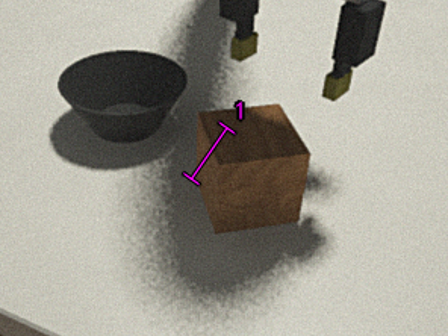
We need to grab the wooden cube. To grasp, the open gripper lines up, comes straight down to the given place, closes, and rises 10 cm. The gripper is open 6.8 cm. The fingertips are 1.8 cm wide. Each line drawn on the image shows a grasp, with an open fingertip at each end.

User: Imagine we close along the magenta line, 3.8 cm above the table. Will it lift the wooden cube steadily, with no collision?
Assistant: No
